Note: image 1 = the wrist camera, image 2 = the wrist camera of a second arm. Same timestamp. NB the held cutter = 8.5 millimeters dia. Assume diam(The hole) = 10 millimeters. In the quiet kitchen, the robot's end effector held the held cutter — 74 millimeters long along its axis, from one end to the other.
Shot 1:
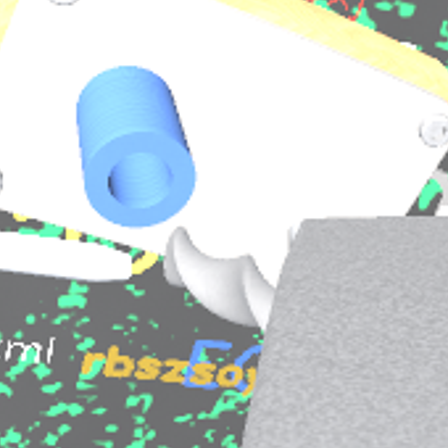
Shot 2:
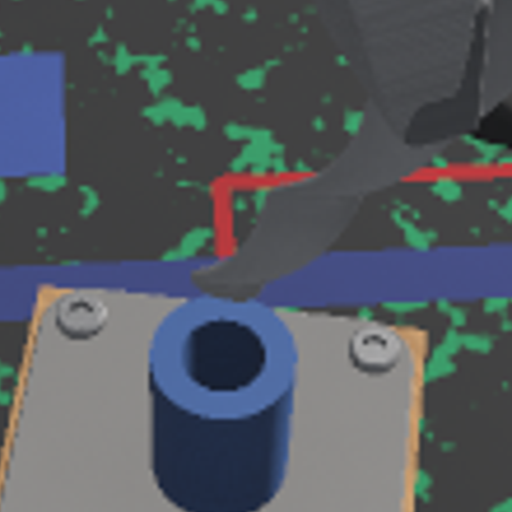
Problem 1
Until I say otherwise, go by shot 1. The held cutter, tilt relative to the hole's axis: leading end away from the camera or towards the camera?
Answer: away

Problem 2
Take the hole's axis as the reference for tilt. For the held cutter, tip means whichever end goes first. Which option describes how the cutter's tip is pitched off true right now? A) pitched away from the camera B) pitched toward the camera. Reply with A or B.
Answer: A

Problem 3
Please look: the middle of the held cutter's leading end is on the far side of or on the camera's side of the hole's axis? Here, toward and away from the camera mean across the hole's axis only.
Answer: far side

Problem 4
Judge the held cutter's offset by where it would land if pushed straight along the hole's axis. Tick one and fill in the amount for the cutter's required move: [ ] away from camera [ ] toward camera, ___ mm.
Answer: Toward camera, 1.6 mm

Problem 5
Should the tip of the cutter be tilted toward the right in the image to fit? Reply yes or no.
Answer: yes

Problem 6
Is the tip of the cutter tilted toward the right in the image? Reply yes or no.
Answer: no
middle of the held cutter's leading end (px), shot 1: (176,255)
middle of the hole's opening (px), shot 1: (140,181)
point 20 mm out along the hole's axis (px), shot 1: (155,254)
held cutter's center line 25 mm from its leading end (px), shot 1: (256,296)
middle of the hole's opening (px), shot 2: (223,355)
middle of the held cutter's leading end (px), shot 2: (225,284)
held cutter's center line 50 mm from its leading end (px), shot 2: (476,59)
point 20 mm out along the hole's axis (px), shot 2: (226,255)
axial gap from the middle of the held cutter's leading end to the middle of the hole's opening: 0.0191 m
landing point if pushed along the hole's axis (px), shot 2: (222,378)
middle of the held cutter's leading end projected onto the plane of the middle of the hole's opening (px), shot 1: (160,185)

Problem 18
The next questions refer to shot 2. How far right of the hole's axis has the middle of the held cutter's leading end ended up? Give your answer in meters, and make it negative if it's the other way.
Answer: 0.0000
